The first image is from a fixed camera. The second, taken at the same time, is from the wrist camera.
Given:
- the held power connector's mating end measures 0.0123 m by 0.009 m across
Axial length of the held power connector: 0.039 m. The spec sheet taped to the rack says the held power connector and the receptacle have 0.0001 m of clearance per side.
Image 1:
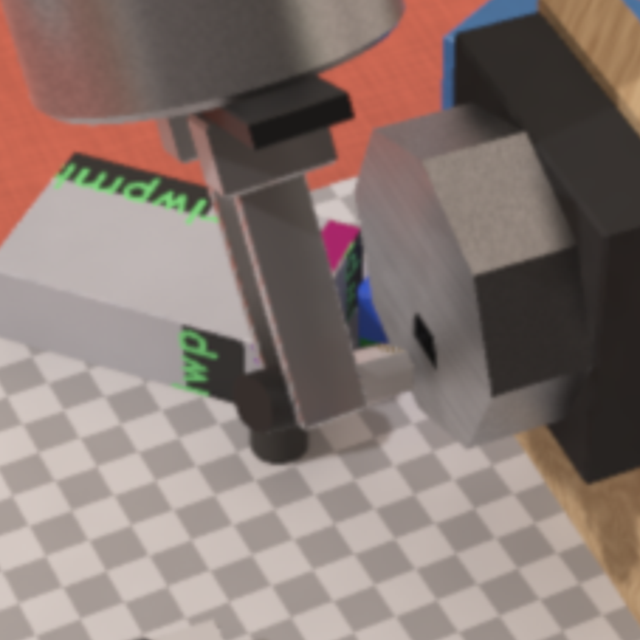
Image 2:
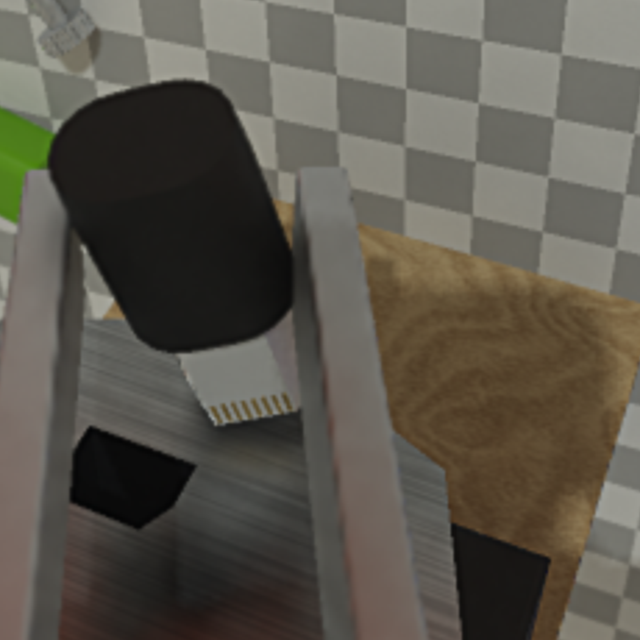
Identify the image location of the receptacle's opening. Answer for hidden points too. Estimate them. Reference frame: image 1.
x=425, y=338
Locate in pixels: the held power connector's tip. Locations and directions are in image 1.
x=398, y=365
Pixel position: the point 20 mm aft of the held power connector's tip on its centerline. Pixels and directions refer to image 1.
x=325, y=385
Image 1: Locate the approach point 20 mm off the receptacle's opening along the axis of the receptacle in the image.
x=342, y=363
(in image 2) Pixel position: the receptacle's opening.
x=121, y=478
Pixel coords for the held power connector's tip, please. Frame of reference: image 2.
x=254, y=382
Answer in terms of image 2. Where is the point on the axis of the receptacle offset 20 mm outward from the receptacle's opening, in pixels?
x=102, y=349
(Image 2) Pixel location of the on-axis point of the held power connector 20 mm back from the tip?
x=202, y=272
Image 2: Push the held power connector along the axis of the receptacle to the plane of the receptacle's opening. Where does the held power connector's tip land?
x=254, y=398
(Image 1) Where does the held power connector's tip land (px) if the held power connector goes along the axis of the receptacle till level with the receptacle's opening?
x=409, y=362
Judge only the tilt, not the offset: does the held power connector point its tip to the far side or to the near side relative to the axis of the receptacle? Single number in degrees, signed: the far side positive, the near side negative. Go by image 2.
6
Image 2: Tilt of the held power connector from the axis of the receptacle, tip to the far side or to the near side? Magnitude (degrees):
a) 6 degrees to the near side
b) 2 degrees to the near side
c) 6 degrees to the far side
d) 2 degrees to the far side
c
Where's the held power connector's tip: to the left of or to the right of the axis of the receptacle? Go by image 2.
Right
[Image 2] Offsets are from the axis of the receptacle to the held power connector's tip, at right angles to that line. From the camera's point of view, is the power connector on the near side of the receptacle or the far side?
The far side.
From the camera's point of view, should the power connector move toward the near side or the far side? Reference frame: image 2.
Toward the near side.
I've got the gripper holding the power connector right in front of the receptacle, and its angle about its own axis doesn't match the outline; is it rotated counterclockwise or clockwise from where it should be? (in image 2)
It's rotated 26° counterclockwise from where it should be.
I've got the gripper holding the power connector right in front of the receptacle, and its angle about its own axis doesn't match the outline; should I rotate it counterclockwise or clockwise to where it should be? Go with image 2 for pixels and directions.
Rotate it 26° clockwise.
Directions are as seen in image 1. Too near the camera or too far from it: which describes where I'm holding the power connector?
Too far from it.
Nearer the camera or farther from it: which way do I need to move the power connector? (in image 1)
Nearer the camera.
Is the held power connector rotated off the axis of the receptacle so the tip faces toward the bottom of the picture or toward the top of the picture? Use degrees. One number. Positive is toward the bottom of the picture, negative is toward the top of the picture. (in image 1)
2
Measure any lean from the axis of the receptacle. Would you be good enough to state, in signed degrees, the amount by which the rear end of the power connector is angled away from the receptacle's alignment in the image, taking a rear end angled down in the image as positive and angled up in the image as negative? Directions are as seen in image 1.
-2°
